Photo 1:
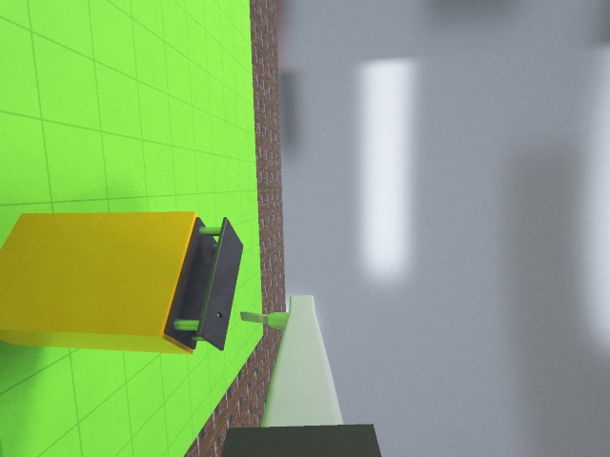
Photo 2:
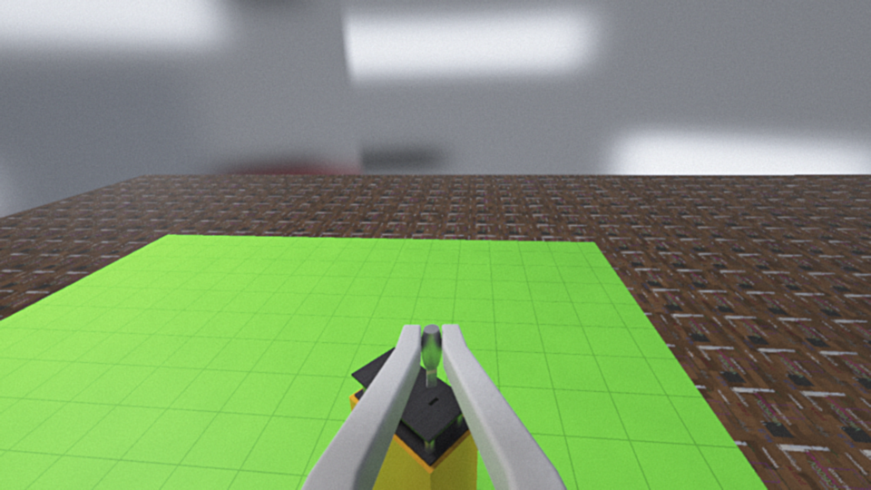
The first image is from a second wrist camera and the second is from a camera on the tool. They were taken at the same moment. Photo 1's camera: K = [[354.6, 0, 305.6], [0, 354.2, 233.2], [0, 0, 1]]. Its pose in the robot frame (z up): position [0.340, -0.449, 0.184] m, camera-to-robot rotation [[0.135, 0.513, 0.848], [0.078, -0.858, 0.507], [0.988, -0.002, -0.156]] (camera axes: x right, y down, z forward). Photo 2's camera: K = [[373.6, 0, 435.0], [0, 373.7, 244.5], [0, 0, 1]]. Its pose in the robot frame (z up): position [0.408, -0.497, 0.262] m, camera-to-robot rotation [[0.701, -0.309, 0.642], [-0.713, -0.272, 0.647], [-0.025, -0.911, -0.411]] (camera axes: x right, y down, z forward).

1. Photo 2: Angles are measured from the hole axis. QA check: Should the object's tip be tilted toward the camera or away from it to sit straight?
The tip should be tilted 7° toward the camera.

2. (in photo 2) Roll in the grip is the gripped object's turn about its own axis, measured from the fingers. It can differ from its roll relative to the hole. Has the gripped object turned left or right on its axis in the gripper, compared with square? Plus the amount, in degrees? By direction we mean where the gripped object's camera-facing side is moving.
Unclear from this view: somewhere between 11 degrees right and 42 degrees right. A closer look or another angle would help.

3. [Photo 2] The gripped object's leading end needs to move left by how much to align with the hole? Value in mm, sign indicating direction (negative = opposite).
-0.6

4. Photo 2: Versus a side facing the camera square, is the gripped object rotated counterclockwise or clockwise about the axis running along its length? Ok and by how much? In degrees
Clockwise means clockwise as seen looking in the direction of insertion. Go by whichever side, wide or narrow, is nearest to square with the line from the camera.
Unclear from this view: probably between 7 degrees clockwise and 24 degrees counterclockwise. A closer look or another angle would help.

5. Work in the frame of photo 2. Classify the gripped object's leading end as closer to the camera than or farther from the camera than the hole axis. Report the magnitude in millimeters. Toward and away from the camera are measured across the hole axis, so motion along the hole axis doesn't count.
closer, 1.1 mm

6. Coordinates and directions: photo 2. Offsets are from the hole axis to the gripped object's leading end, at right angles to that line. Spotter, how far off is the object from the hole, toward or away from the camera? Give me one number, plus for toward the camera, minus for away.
+1.1 mm

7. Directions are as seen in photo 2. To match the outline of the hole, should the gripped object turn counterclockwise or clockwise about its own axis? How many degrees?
Unclear from this view: probably between 13 degrees counterclockwise and 43 degrees counterclockwise. A closer look or another angle would help.

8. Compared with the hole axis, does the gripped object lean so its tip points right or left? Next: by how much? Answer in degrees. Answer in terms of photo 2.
left, 1 degree
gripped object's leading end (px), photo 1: [241, 315]
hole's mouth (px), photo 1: [220, 315]
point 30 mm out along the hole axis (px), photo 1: [280, 317]
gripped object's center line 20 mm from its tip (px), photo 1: [280, 320]
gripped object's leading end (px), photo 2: [431, 386]
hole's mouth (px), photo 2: [433, 401]
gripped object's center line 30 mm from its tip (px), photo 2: [431, 341]
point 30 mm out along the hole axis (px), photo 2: [431, 353]
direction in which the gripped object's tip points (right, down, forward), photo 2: [0.00, 0.85, 0.53]
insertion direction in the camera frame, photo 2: [0.03, 0.91, 0.41]
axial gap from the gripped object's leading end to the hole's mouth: 11.0 mm
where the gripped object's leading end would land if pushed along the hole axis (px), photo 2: [432, 403]
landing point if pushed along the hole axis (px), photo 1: [219, 315]
